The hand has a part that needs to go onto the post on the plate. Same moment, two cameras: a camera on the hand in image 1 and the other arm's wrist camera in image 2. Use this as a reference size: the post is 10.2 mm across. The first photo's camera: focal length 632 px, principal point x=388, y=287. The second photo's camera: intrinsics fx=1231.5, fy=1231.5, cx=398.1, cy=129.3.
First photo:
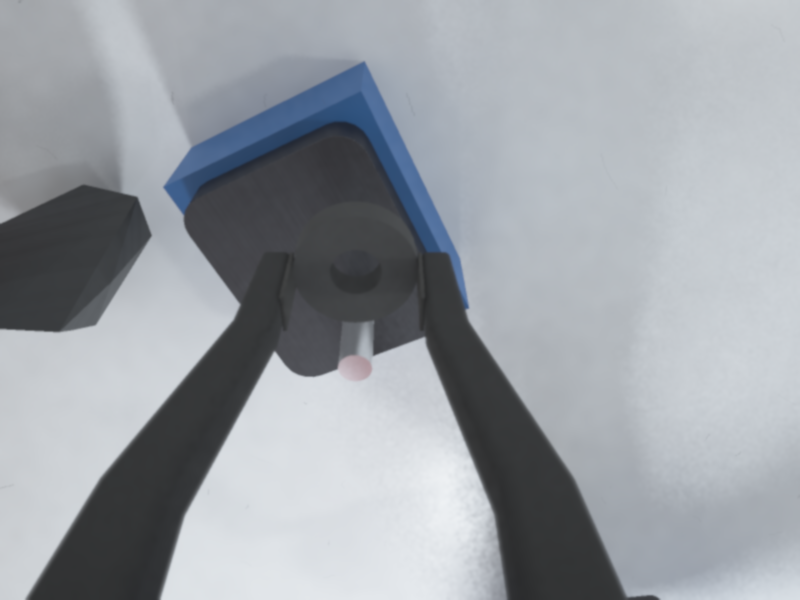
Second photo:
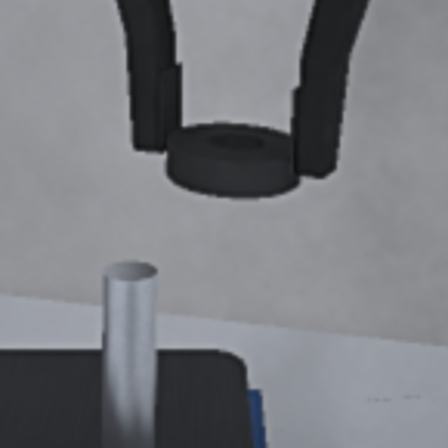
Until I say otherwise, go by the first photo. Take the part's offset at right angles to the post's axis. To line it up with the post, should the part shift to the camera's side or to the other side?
the other side
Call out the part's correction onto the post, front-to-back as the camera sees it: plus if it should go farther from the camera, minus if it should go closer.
+43.1 mm
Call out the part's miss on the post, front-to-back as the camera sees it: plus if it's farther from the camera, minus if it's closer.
-43.1 mm
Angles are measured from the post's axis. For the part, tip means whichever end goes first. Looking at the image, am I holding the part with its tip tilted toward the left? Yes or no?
Yes
